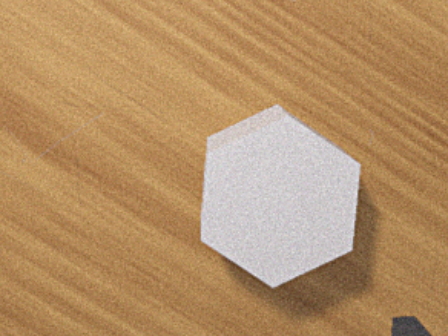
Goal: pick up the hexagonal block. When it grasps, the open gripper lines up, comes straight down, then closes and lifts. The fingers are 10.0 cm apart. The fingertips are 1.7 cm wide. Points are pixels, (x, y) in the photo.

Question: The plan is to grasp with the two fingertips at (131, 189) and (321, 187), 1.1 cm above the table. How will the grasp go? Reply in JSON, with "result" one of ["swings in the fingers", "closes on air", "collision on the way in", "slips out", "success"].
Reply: {"result": "collision on the way in"}
